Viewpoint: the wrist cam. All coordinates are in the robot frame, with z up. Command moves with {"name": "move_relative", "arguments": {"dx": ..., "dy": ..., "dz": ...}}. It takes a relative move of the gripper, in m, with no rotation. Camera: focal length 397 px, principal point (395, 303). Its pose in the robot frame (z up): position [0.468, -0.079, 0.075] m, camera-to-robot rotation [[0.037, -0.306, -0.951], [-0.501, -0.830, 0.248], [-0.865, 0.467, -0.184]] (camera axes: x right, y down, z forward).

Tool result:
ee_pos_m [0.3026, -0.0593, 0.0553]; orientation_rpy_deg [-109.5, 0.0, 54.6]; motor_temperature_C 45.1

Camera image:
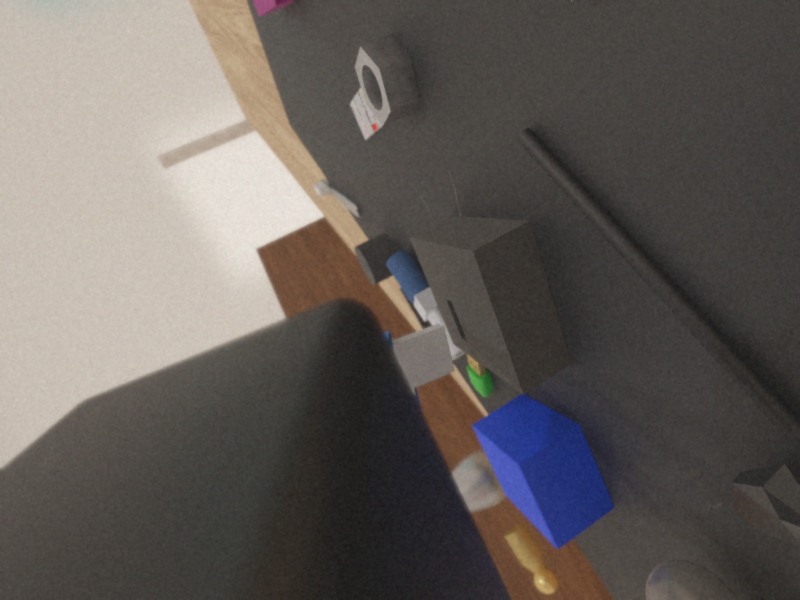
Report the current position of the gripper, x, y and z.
[0.3026, -0.0593, 0.0553]
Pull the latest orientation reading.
[-109.5, 0.0, 54.6]
